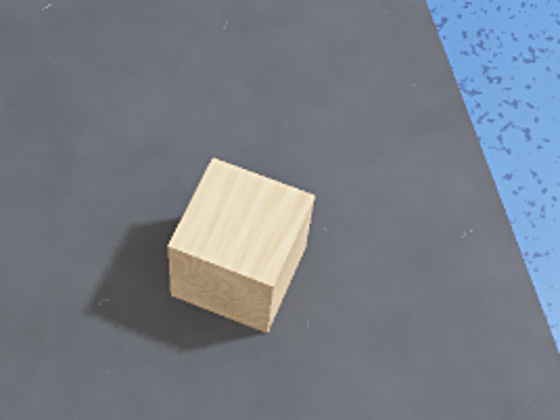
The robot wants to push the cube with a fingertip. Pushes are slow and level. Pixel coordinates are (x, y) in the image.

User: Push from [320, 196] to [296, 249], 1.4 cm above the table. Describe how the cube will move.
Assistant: It slides, and turns clockwise by about 20° (seen from above).
